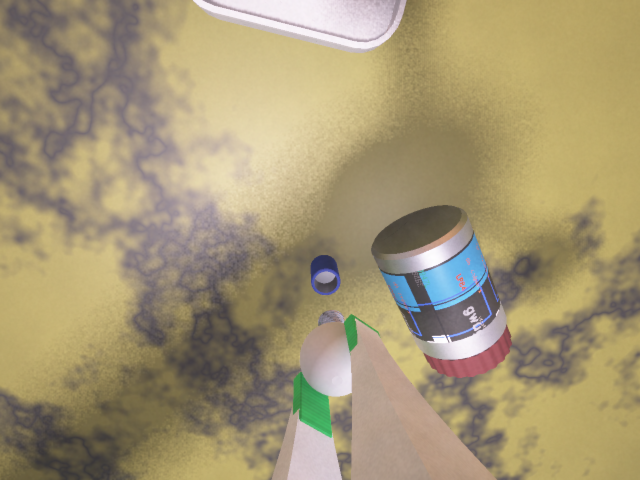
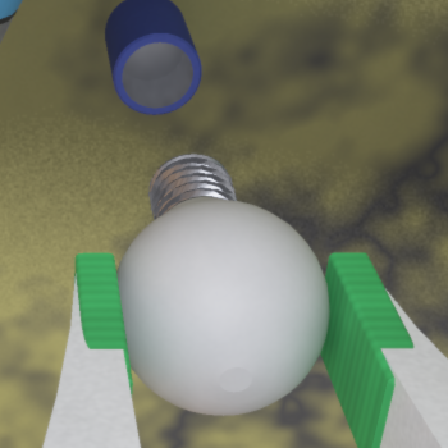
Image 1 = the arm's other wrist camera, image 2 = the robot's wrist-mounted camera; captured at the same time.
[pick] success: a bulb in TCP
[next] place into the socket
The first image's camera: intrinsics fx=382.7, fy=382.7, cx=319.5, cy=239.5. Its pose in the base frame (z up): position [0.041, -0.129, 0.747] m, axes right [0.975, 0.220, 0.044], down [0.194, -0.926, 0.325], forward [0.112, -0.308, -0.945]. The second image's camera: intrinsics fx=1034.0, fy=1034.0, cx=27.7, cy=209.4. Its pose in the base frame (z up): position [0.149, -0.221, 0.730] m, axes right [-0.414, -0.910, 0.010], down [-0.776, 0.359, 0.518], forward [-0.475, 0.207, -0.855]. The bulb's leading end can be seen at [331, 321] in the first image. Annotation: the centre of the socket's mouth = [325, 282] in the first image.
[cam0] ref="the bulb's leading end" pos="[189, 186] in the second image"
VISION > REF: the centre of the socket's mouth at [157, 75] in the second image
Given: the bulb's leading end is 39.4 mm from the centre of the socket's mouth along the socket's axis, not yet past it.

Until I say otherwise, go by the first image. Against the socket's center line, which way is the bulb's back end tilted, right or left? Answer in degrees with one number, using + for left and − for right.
1
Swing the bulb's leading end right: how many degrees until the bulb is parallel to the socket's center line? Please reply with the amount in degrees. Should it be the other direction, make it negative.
-1
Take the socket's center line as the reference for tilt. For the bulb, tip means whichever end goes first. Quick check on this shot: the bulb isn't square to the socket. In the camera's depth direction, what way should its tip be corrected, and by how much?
Toward the camera, 2°
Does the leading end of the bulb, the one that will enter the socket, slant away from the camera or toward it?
away
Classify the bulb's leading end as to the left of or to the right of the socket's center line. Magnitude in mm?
0.1 mm right
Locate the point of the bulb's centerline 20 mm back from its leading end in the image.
[334, 347]
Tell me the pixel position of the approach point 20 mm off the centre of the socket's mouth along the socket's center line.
[328, 300]
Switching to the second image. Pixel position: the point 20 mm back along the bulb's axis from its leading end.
[209, 270]
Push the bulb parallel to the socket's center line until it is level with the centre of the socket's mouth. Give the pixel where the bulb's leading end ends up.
[157, 75]
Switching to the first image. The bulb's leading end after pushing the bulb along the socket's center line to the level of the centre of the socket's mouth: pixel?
[326, 282]
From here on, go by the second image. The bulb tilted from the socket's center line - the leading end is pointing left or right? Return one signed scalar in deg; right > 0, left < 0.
1
